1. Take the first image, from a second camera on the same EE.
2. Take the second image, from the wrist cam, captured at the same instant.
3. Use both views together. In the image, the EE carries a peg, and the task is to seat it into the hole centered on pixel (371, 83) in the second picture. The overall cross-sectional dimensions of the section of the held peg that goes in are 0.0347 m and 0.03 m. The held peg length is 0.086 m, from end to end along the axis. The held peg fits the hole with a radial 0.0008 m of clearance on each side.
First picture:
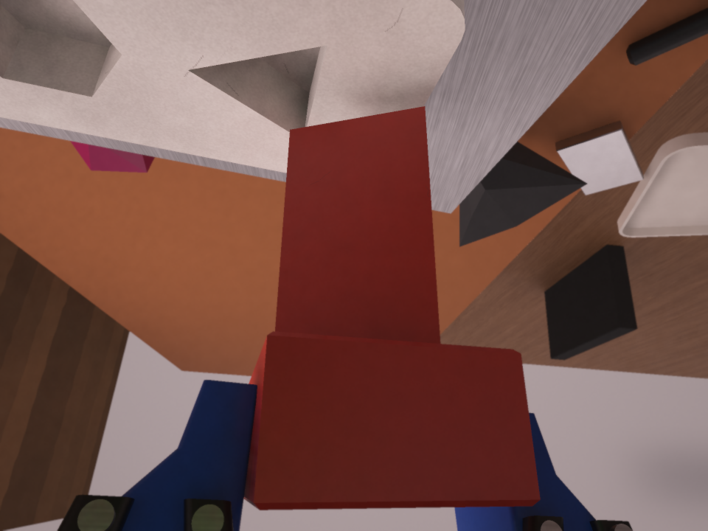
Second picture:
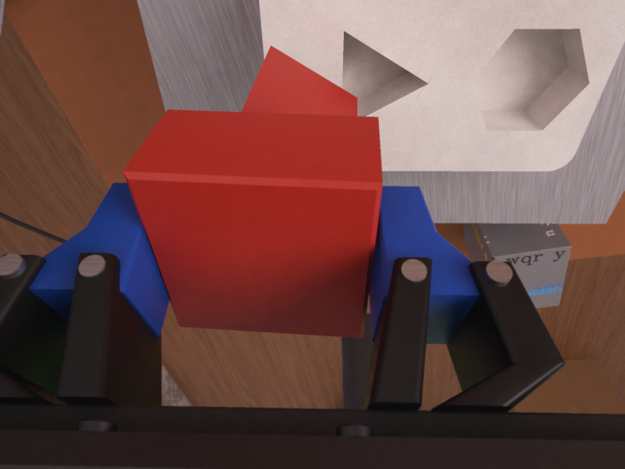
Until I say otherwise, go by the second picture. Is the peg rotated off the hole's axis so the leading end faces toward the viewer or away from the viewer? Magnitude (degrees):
toward, 1°

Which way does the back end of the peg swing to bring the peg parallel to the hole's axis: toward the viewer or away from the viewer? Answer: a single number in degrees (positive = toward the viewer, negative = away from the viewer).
1

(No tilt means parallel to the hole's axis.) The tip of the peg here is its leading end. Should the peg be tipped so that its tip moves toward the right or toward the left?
Its tip should move toward the left.
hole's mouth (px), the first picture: [273, 89]
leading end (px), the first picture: [364, 142]
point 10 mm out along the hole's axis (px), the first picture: [268, 120]
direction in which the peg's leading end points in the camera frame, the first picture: [0.00, -0.92, 0.40]
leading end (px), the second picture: [301, 95]
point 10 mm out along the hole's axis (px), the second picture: [373, 94]
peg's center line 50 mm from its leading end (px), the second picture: [283, 174]
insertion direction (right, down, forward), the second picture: [0.02, -0.66, 0.76]
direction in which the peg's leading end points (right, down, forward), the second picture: [0.07, -0.67, 0.74]
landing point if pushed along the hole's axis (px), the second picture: [303, 84]
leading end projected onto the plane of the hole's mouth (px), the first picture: [367, 111]
